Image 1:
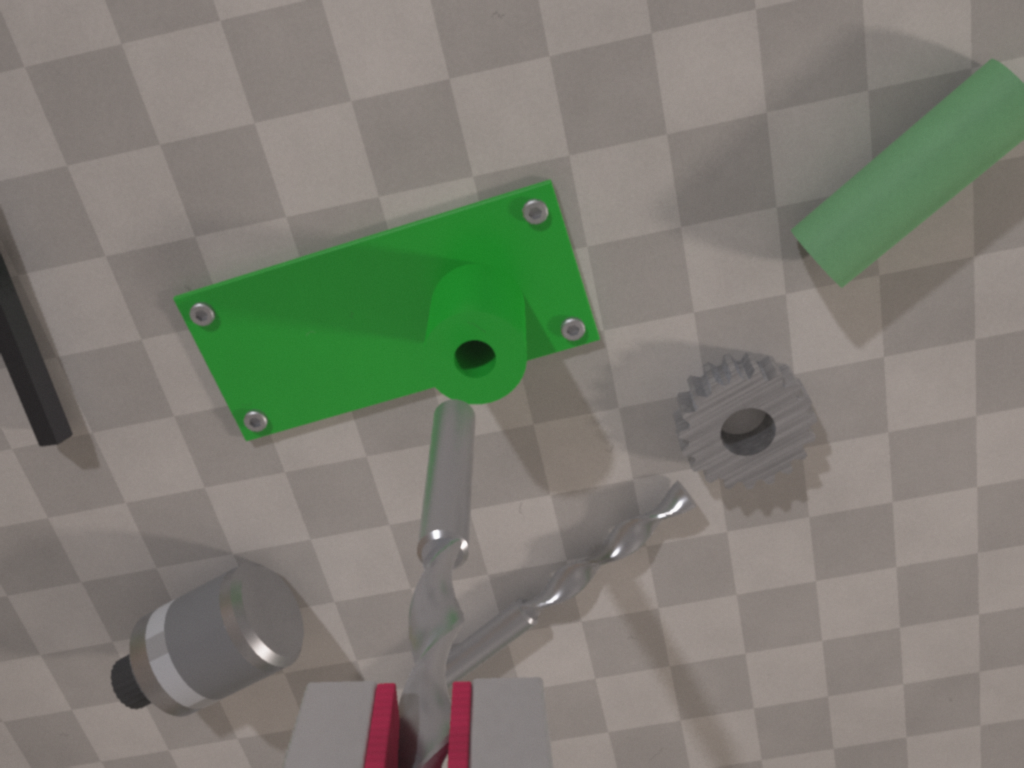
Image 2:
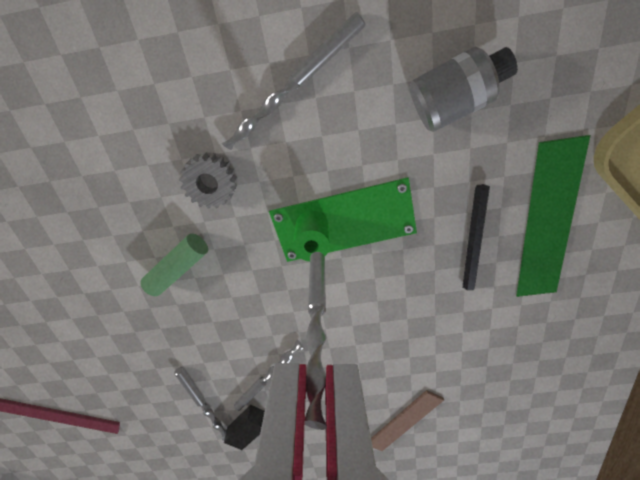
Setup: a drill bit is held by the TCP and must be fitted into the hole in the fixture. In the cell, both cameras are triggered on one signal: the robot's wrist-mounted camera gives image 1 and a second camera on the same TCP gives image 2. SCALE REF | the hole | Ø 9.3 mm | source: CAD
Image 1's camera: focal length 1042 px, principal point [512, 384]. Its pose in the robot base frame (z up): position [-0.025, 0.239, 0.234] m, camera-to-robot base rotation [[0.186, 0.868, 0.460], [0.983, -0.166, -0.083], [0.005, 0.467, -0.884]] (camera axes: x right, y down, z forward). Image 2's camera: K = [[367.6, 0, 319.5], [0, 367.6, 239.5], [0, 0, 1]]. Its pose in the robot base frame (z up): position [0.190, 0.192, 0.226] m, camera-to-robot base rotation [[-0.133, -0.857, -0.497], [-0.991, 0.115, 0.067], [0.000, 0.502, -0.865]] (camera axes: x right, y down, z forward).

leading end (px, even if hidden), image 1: [454, 415]
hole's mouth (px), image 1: [474, 359]
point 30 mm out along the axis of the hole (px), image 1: [470, 428]
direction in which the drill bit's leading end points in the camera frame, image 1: [0.00, -0.47, 0.88]
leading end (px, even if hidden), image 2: [317, 257]
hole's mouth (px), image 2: [311, 246]
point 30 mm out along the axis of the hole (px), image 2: [310, 274]
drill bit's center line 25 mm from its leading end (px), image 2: [317, 283]
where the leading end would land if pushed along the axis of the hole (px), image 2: [317, 241]
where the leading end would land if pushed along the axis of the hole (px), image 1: [458, 374]

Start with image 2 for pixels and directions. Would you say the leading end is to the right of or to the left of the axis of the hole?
right

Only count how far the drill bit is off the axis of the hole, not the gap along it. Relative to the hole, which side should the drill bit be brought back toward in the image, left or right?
Left

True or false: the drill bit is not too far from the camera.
True

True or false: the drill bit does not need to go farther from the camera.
False

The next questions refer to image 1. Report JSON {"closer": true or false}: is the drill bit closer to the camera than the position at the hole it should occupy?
{"closer": false}

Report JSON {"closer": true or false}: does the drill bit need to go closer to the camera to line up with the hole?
{"closer": true}
